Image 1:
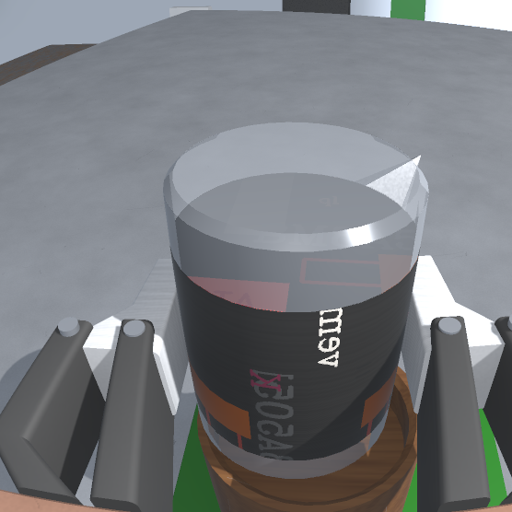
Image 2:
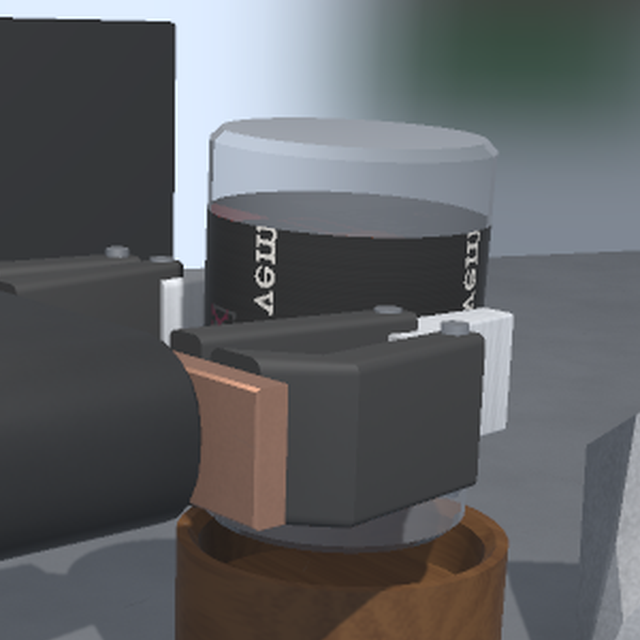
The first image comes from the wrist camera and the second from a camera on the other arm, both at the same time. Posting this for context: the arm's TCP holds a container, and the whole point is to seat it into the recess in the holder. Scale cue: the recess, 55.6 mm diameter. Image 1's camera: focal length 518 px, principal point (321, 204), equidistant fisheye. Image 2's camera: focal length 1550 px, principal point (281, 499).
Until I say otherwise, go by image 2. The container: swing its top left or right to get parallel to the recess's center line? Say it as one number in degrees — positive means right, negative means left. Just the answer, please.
-1
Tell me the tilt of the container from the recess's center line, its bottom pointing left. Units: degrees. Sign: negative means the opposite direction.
+1
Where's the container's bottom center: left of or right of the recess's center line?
left
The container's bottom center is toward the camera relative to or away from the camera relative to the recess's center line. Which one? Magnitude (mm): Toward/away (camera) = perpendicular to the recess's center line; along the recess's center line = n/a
away, 4.5 mm
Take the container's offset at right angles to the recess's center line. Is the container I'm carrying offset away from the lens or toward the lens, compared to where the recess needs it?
It's offset away from the lens.
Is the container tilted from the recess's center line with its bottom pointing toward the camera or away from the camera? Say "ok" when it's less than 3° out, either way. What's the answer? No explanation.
ok
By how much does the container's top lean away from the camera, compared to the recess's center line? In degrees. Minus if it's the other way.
-1
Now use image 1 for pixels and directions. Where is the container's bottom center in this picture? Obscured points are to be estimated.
(293, 402)
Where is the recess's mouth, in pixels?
(311, 412)
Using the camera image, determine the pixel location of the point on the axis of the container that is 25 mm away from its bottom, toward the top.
(293, 340)
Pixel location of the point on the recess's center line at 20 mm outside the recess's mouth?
(311, 365)
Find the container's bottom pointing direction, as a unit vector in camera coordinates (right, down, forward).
[-0.04, 0.87, 0.50]
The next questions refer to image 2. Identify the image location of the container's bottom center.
(330, 508)
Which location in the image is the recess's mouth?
(341, 530)
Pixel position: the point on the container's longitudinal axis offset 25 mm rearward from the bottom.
(338, 384)
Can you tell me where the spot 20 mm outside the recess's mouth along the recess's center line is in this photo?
(346, 431)
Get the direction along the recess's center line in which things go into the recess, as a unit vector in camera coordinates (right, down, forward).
[-0.03, 0.95, 0.31]
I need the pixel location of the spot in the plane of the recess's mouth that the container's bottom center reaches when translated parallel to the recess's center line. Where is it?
(329, 522)
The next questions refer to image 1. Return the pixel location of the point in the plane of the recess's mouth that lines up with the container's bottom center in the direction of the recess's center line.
(293, 409)
